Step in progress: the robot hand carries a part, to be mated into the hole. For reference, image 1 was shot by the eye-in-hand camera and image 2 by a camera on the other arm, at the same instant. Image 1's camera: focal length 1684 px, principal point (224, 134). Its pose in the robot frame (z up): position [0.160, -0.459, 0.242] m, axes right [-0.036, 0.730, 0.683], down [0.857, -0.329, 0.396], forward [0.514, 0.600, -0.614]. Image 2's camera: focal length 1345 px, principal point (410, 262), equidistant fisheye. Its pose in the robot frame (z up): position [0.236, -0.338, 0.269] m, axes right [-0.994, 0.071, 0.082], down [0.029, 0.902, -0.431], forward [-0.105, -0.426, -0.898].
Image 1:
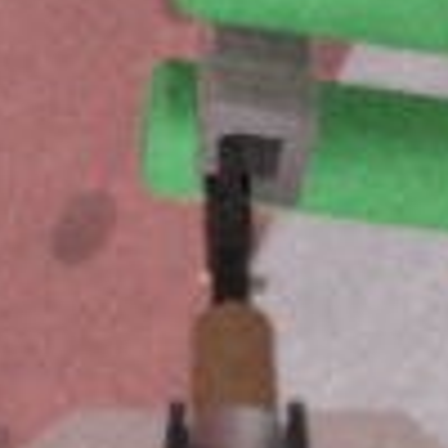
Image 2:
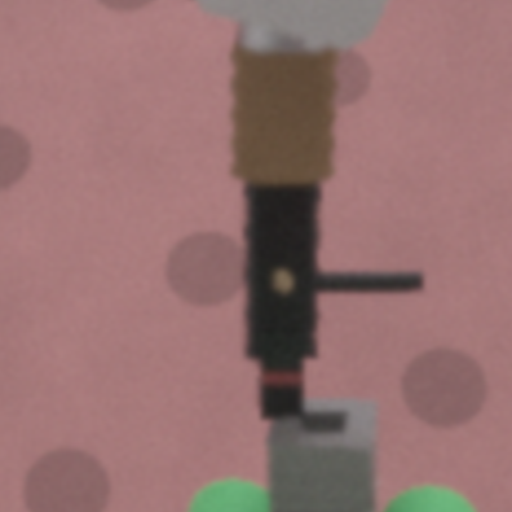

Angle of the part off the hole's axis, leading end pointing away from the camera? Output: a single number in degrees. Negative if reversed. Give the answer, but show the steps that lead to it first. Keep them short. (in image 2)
If it were straight, the part would be seen about 63° from end-on
It's seen about 62° from end-on
Its rear end leans 63 - 62 = 1° closer to the camera, so its leading end points farther from the camera
Answer: 1
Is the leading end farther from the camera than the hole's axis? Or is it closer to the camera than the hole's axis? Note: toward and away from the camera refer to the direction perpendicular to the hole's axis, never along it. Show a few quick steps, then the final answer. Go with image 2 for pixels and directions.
Image 2: leading end at (281, 409), hole at (323, 421)
Image 1: leading end at (227, 193), hole at (254, 156)
Let g be the gap along the axis, d the offset away from image 2's camera, and s the offset to the right in image 2
s ≈ -3.6 mm
In image 2 it looks 1.1 mm out along the axis: 0.88 g + 0.47 d + 0.01 s = 1.1
In image 1 it looks -2.4 mm across the axis (right is positive): -1.0 d + 0.08 s = -2.4
Solving: g = 0.2 mm, d = 2.1 mm
Answer: Farther
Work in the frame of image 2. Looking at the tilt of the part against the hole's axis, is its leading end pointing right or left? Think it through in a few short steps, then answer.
Leading end at (281, 409)
30 mm back along its center line: (284, 73)
If it were straight, that would be at (272, 71)
The difference has a component of 11.9 px right
At about 12.69 px/mm, that's 11.9 / 12.69 = 0.9 mm
Its rear end leans asin(0.9 / 30) = 2° that way, so its leading end points left
Answer: Left
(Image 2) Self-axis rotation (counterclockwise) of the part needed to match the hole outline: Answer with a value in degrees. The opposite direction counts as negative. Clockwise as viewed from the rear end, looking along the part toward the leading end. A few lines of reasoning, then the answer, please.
Across its leading end, its midline runs from (259, 409) to (302, 408)
Matched to the hole, that would run from (259, 407) to (302, 410)
So it's rolled about 11° counterclockwise
Answer: -11
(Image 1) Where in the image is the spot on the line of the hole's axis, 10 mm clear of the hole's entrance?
(256, 224)
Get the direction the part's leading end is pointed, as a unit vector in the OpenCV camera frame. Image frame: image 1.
[-0.02, -0.49, 0.87]
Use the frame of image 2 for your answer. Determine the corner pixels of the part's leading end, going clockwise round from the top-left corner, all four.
(258, 399), (301, 398), (304, 418), (260, 420)
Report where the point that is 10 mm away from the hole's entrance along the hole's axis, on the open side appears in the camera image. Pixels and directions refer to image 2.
(321, 315)
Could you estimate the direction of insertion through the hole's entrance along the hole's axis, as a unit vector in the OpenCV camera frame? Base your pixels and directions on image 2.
[-0.01, 0.93, 0.36]
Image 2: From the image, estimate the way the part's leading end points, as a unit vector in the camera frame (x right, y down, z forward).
[-0.04, 0.93, 0.38]
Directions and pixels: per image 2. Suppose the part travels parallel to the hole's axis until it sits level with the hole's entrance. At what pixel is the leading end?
(281, 411)
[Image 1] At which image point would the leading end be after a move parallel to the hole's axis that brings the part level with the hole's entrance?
(227, 191)
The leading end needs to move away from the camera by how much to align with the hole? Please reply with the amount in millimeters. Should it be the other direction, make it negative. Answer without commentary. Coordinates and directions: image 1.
-3.4
